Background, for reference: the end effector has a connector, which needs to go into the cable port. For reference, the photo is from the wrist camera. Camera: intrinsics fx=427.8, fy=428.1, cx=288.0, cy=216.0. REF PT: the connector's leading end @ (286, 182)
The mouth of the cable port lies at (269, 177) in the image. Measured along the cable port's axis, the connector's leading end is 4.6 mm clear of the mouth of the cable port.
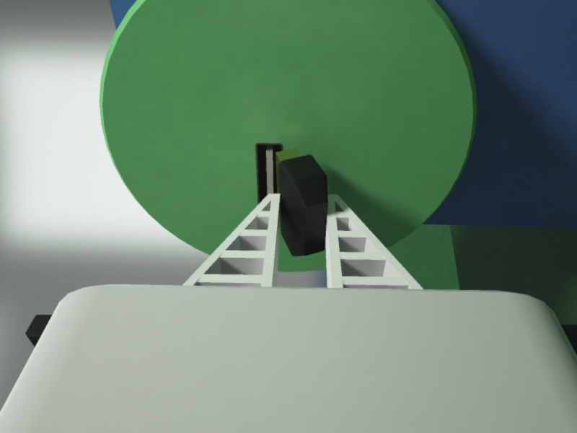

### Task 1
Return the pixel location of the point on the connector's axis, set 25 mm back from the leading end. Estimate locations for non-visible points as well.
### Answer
(314, 228)
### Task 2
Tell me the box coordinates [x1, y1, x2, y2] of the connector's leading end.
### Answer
[275, 147, 296, 213]
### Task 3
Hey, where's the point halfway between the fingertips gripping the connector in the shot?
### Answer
(302, 204)
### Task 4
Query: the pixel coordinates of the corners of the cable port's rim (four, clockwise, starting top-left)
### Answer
(257, 144), (281, 145), (281, 207), (259, 206)
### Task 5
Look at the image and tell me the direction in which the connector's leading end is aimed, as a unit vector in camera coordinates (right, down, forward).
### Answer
[-0.34, -0.62, 0.70]
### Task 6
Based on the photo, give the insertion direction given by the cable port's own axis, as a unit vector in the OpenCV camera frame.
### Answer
[0.03, -0.66, 0.75]
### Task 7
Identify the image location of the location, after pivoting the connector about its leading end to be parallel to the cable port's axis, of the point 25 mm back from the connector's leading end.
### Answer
(283, 231)
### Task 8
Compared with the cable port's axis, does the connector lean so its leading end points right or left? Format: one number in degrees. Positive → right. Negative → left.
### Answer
-22
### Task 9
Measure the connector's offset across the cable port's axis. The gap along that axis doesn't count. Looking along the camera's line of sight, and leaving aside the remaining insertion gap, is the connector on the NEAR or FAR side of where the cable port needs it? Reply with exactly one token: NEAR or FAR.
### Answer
NEAR
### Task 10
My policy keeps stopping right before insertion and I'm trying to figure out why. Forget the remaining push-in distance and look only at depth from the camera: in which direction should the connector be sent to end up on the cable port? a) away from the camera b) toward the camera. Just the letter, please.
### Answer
a
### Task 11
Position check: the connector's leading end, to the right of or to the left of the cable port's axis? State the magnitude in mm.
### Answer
right, 6.1 mm
